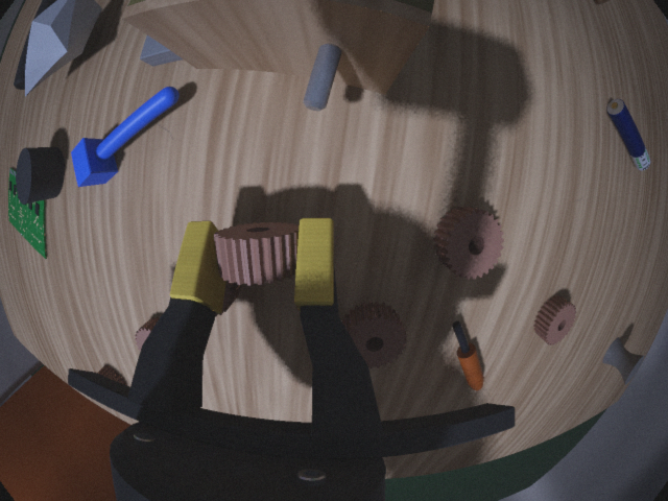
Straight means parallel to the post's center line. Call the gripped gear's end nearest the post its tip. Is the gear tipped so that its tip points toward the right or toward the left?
Its tip points toward the left.
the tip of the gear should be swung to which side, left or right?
right
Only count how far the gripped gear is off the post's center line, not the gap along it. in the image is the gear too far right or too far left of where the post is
too far left
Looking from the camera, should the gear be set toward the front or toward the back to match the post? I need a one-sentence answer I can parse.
It should be set toward the front.
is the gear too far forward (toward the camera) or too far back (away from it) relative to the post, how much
too far back, 7.8 mm
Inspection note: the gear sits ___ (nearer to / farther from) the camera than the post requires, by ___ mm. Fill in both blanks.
Farther from, 7.8 mm
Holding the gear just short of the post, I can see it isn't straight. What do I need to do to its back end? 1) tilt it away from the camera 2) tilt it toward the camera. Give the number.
1
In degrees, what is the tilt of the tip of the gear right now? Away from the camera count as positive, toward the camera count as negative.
+3°
